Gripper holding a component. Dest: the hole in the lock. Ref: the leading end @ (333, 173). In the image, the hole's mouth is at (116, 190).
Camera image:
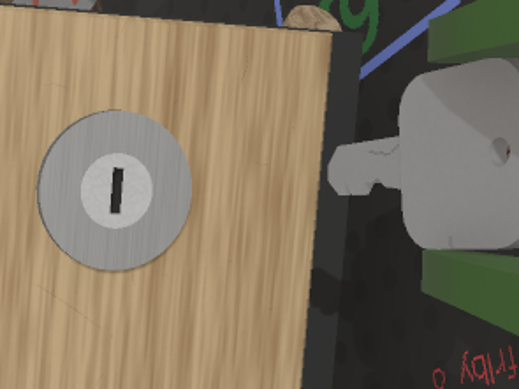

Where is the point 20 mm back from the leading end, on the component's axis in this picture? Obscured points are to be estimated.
(408, 164)
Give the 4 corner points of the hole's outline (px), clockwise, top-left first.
(113, 167), (123, 168), (120, 214), (109, 213)
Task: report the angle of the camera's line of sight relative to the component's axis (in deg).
34
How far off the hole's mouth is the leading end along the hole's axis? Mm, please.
34.6 mm
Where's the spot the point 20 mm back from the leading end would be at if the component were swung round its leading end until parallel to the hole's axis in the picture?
(402, 184)
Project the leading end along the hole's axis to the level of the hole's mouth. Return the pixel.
(241, 160)
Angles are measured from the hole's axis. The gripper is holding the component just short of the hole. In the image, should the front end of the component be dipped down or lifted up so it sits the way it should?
up
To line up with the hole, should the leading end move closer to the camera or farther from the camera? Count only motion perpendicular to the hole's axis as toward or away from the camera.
closer
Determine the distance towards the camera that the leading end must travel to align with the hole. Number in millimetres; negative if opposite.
24.6
